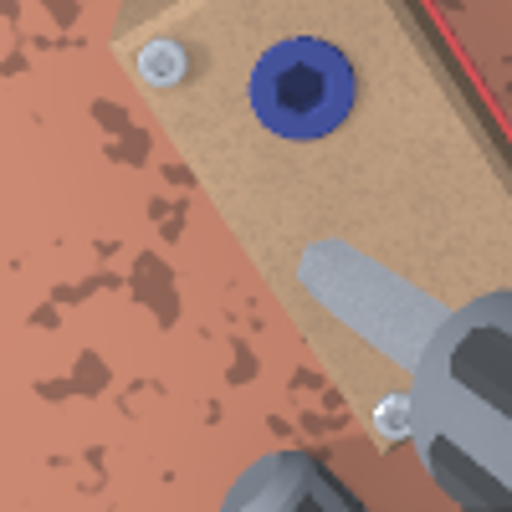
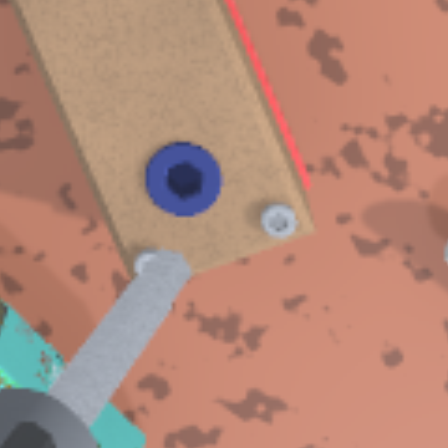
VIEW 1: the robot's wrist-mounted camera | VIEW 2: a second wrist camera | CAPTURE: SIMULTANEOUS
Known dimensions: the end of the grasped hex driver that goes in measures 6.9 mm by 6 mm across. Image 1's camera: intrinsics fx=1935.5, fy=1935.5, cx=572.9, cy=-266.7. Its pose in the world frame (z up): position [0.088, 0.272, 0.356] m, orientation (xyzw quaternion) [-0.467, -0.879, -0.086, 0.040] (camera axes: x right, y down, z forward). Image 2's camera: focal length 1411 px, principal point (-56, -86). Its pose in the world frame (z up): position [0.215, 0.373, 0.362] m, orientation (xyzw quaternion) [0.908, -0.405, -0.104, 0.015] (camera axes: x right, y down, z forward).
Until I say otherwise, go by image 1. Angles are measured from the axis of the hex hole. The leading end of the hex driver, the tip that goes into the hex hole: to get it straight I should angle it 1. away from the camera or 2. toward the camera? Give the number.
2
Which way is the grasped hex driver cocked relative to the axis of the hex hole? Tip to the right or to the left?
Left
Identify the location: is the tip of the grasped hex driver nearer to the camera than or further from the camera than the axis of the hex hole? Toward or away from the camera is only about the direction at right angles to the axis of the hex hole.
Further
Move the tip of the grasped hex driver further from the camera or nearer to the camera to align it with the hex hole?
Nearer
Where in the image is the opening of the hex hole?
(302, 90)
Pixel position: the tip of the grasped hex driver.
(324, 266)
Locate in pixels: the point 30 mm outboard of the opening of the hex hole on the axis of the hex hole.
(305, 162)
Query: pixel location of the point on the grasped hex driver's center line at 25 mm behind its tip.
(399, 319)
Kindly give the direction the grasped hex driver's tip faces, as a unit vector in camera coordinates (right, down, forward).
[-0.41, 0.04, 0.91]
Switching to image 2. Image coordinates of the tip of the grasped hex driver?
(171, 267)
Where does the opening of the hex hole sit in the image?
(183, 180)
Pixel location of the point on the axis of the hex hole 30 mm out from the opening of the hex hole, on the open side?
(181, 231)
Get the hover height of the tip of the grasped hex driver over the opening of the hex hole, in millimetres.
56.2
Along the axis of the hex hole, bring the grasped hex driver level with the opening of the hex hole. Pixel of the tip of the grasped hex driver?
(176, 164)
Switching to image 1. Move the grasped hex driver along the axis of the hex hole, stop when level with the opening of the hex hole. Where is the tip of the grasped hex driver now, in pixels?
(314, 111)
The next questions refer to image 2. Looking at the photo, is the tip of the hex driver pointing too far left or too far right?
It's pointing too far right.
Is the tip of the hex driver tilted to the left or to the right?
The tip is tilted to the right.
